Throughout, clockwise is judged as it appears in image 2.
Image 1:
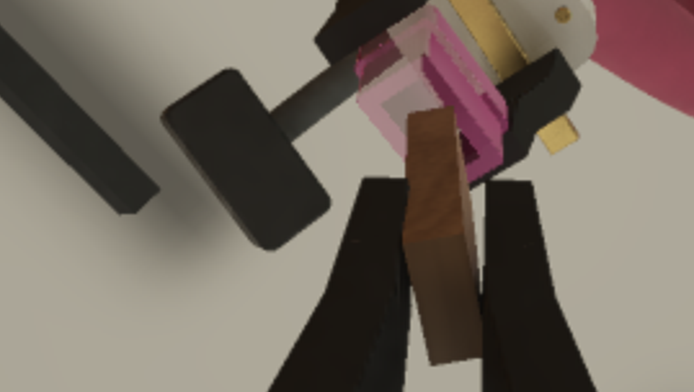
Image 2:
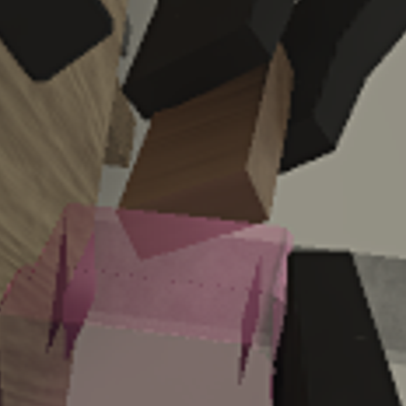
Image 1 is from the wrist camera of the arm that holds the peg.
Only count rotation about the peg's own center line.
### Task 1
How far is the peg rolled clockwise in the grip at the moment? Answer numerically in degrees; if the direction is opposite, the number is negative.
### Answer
11
